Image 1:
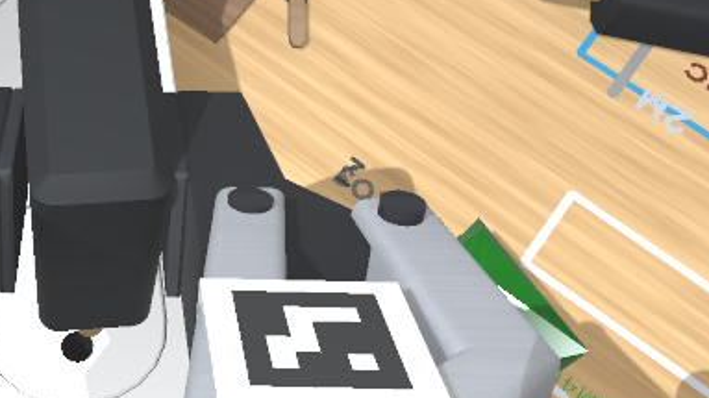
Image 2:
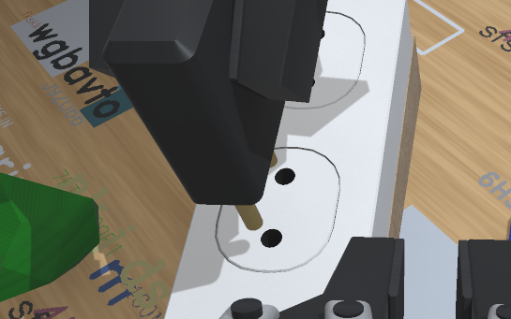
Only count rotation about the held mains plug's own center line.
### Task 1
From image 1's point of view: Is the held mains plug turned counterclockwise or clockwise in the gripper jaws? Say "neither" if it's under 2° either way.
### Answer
Counterclockwise
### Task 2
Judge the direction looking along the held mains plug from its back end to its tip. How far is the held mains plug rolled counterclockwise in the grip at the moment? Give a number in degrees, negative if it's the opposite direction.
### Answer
+6
